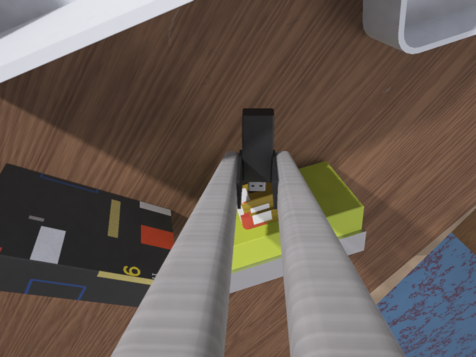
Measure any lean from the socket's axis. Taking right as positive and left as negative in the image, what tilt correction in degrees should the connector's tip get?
9°
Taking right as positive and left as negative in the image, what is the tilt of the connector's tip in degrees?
-9°
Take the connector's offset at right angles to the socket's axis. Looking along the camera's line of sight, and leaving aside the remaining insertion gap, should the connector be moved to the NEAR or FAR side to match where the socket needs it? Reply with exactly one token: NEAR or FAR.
FAR
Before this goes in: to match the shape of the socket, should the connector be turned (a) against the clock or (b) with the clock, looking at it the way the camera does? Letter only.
a
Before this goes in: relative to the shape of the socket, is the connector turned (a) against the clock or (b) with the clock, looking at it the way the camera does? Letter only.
b
